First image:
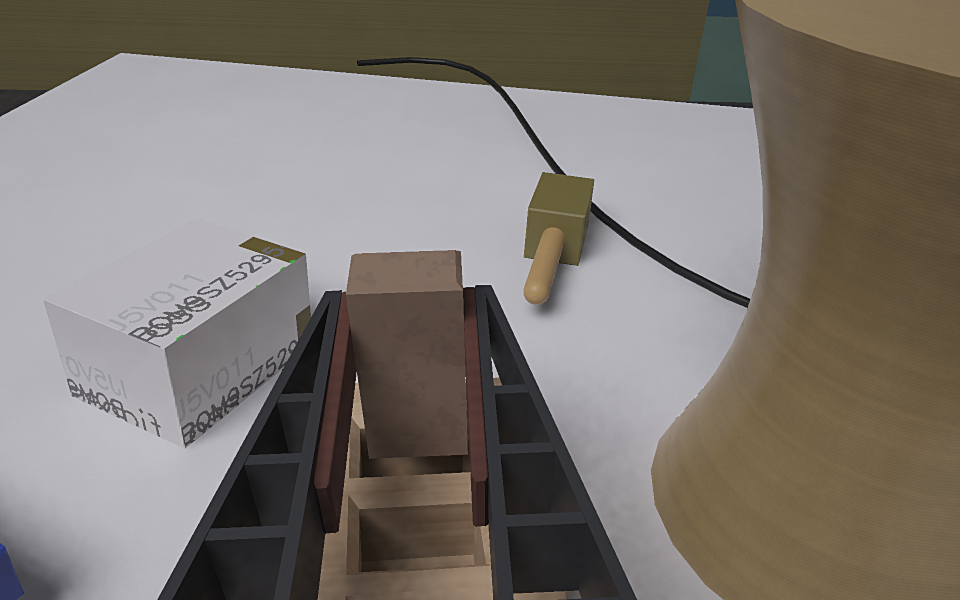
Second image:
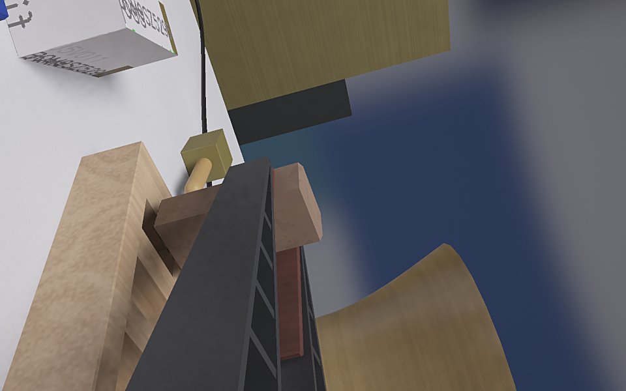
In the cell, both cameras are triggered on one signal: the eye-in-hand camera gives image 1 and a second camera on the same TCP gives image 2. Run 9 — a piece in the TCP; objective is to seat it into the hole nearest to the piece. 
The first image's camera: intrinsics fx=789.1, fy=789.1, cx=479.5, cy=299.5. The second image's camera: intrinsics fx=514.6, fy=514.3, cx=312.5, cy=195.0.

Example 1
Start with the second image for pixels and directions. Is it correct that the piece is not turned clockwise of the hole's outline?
No

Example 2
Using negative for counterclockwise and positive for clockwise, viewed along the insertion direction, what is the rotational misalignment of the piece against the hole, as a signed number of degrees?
+4°

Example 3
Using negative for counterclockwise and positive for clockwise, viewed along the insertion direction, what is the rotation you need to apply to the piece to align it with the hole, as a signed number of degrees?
-4°

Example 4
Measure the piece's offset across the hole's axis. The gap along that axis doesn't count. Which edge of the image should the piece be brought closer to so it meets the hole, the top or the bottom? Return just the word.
top

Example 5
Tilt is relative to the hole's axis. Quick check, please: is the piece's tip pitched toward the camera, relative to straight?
No

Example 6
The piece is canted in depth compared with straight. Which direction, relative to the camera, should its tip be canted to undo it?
Toward the camera
